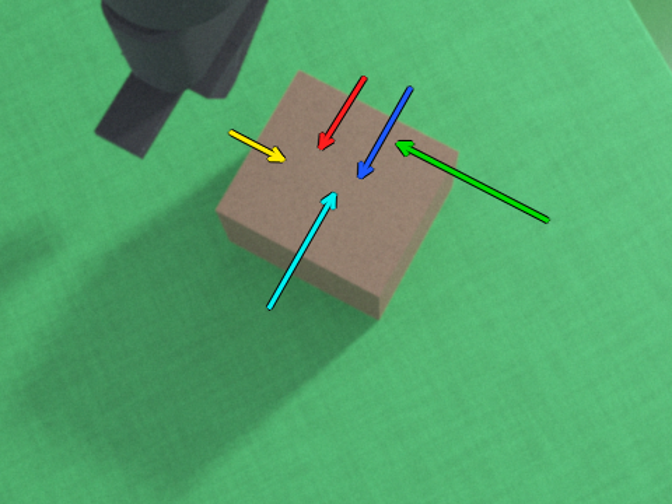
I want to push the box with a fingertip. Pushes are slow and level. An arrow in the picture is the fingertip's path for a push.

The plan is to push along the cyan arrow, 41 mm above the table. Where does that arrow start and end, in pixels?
From (269, 307) to (333, 194)

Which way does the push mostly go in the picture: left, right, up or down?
up

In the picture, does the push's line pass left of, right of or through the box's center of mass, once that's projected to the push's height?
Through it

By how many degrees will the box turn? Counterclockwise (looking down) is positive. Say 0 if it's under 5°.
0
